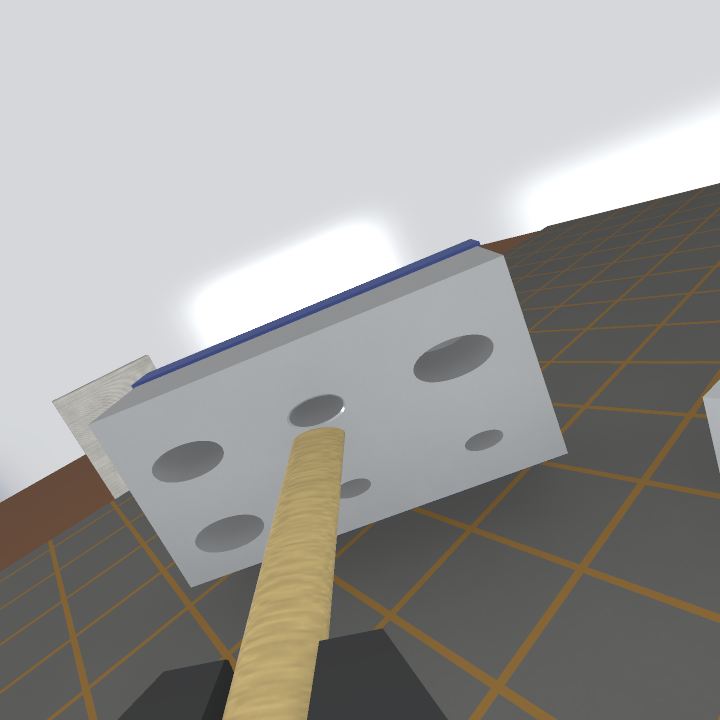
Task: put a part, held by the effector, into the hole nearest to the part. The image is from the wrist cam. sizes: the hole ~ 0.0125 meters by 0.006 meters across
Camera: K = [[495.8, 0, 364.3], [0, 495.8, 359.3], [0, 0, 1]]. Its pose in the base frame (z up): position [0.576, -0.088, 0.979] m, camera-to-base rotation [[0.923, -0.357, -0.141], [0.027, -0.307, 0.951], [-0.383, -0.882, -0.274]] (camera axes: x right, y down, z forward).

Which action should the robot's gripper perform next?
Tilt the part's rear end 6° to the near side, pivoting on its tip. Twist it 9° counterclockwise, as seen from its rear end. Shift the part 1.7 mm left and 2.3 mm to the near side. Then slide it straight in.

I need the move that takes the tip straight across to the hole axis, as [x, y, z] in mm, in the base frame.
[-0.1, 0.0, 2.9]

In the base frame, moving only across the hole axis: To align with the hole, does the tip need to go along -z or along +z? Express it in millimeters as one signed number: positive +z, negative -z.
+2.9

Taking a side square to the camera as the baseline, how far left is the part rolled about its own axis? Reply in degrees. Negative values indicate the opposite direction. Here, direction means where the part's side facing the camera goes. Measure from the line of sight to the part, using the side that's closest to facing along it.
+24

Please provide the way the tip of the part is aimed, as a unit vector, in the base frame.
[0.02, 1.00, 0.10]

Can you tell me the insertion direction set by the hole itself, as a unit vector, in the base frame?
[-0.03, 1.00, 0.00]
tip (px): [318, 437]
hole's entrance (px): [316, 412]
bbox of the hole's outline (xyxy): [289, 395, 343, 427]
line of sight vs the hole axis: 24°
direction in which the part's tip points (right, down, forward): [0.01, -0.40, 0.92]
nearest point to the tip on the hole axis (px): [312, 426]
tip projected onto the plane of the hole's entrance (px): [321, 423]
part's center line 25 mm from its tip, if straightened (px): [305, 509]
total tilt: 6°
